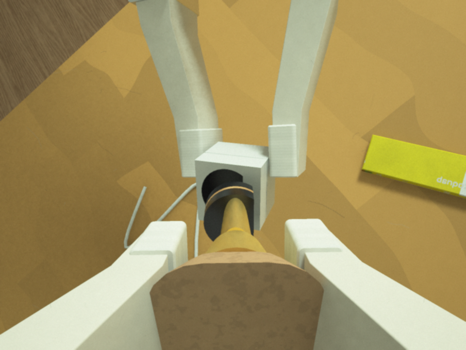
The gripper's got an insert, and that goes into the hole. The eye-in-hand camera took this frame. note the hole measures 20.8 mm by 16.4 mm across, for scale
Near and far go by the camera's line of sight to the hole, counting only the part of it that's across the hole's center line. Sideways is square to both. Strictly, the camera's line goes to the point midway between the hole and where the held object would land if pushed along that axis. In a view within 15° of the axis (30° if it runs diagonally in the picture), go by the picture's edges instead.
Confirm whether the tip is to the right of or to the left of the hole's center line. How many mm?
right, 5 mm

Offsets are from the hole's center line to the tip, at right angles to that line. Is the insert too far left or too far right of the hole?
right
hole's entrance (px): (227, 195)
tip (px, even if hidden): (235, 206)
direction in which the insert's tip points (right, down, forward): [0.00, -0.41, 0.91]
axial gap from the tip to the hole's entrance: 5 mm
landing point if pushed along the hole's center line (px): (240, 200)
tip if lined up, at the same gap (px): (222, 201)
